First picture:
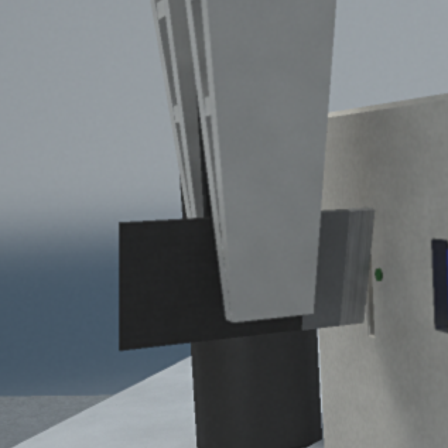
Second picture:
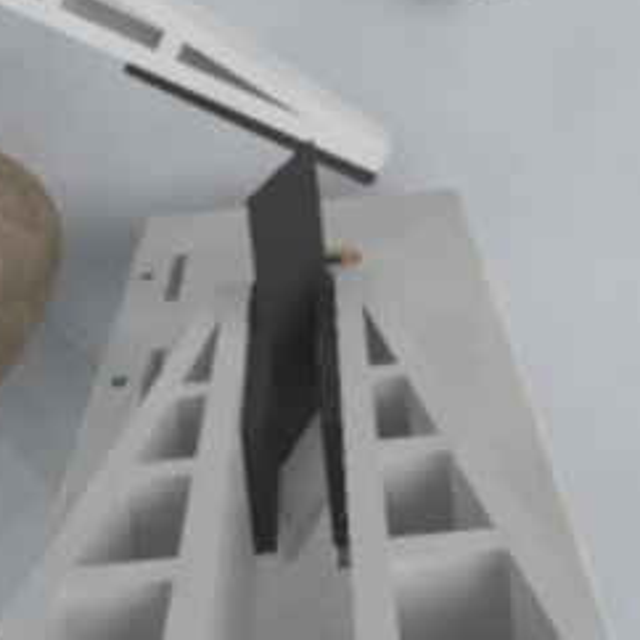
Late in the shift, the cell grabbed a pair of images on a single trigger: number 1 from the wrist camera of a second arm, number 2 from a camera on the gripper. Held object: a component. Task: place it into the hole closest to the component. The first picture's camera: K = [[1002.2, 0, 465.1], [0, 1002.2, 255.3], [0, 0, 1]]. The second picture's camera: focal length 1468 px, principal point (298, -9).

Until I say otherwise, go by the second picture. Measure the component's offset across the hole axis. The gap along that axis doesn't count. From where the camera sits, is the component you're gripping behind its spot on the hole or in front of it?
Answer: In front

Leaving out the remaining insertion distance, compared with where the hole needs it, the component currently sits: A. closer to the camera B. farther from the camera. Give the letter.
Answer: A

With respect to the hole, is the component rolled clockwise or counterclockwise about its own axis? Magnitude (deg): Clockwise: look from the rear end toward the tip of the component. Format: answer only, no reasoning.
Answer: 18 degrees clockwise

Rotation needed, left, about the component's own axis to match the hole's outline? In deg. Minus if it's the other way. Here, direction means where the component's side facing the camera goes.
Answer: -18

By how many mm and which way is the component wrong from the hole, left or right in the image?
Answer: 3 mm left

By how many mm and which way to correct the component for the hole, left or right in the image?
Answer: 3 mm right

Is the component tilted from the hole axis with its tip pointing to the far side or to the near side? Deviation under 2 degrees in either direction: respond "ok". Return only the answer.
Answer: ok

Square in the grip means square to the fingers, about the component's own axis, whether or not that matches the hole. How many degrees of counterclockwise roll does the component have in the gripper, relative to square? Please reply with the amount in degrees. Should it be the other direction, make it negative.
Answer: -18
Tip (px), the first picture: (368, 266)
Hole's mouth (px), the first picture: (368, 272)
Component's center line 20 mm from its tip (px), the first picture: (238, 277)
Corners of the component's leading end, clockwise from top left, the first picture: (372, 207), (375, 209), (363, 323), (361, 320)
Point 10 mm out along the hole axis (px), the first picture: (306, 278)
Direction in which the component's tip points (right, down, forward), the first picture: [0.86, -0.07, 0.50]
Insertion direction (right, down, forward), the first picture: [0.86, -0.07, 0.50]
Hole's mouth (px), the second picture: (344, 512)
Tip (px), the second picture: (319, 511)
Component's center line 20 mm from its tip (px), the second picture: (298, 324)
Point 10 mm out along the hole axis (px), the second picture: (334, 421)
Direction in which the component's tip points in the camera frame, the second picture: [0.10, 0.98, 0.18]
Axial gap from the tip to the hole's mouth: 1 mm
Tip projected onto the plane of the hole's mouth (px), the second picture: (320, 521)
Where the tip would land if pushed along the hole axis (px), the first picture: (375, 265)
